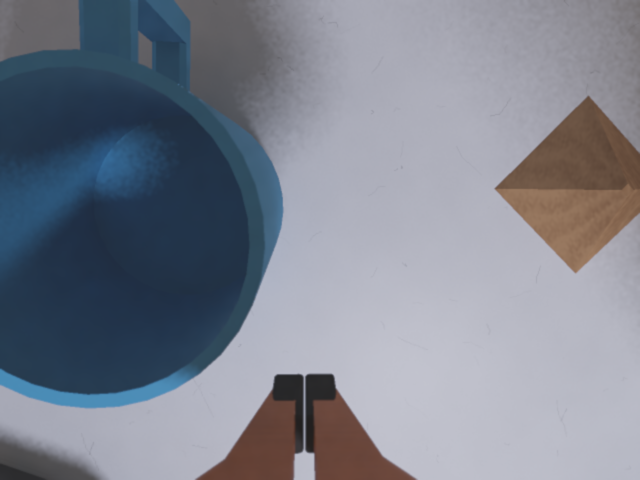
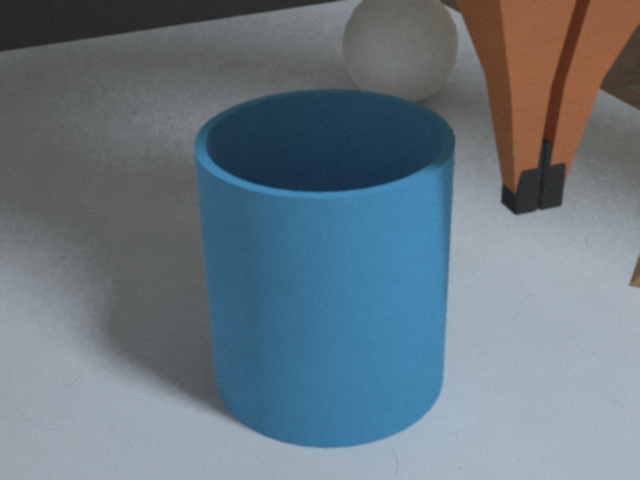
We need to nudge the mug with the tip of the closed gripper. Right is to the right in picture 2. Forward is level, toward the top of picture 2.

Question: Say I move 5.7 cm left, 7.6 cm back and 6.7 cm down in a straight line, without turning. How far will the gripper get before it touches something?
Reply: All the way
